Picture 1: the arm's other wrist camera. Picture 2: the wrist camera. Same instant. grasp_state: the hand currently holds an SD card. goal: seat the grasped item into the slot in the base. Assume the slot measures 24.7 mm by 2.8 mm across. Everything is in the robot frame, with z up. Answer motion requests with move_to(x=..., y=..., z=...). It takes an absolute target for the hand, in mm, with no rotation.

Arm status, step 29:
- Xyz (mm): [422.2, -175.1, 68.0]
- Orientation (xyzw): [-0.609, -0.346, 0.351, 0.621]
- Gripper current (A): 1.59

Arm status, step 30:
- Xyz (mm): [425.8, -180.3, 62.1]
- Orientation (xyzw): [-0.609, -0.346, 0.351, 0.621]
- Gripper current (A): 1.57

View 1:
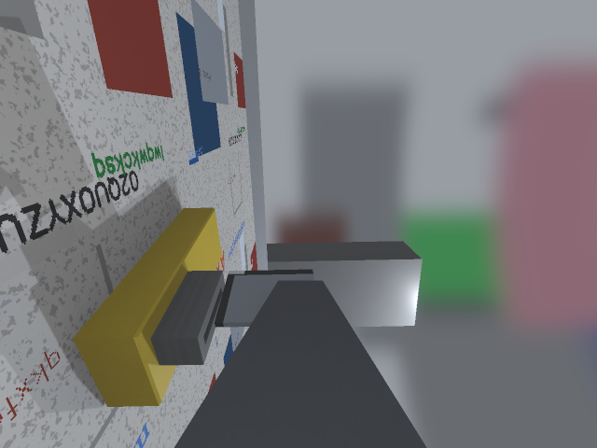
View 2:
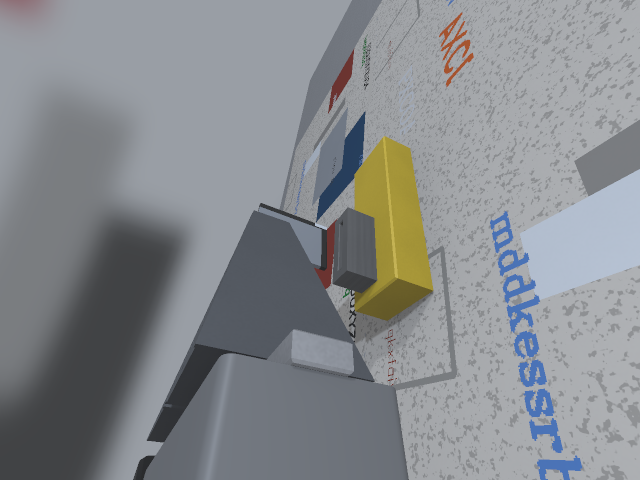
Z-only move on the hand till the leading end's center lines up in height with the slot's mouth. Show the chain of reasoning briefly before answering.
Now at [425.8, -180.3, 62.1]
Move by [0.0, 0.0, -3.6]
x: 425.8 + 0.0 = 425.8
y: -180.3 + 0.0 = -180.3
z: 62.1 - 3.6 = 58.5
Final answer: move_to(x=425.8, y=-180.3, z=58.5)
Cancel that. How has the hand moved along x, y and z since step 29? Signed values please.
[3.6, -5.2, -5.9]
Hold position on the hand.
move_to(x=425.8, y=-180.3, z=62.1)
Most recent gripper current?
1.57 A
